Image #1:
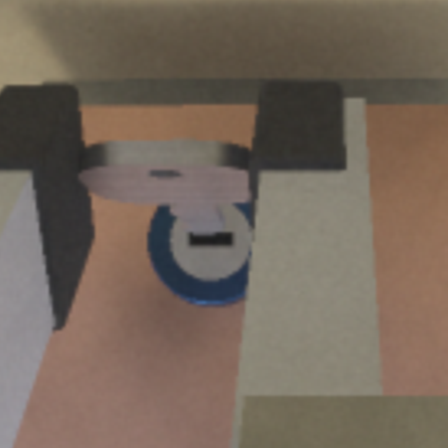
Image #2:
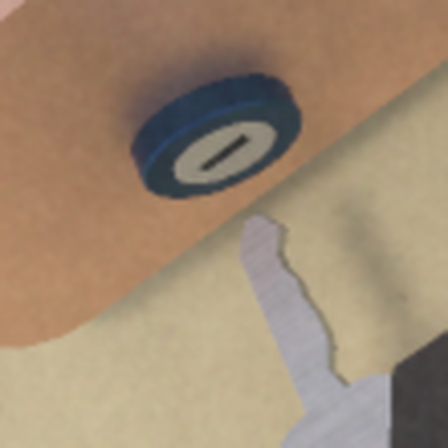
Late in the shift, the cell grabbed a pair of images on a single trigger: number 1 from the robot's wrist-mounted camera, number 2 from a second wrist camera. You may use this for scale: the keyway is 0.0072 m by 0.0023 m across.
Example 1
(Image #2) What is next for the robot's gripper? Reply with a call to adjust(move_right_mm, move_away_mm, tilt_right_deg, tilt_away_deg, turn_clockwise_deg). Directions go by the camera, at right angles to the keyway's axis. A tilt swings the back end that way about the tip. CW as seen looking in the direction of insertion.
adjust(-0.1, -0.1, 0, 0, 0)
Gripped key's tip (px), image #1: [204, 227]
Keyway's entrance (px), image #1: [211, 239]
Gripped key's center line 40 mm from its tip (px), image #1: [164, 161]
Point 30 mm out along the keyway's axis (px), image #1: [186, 199]
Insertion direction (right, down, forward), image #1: [0.00, 0.20, 0.98]
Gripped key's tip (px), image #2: [254, 219]
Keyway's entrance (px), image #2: [224, 153]
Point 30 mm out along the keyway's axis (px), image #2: [324, 380]
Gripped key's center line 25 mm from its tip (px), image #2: [341, 415]
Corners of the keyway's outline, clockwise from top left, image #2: [196, 168], [241, 134], [253, 137], [208, 171]
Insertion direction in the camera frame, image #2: [-0.43, -0.77, 0.47]
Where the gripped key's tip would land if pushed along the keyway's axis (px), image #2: [225, 153]
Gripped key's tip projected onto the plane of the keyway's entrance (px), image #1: [210, 238]
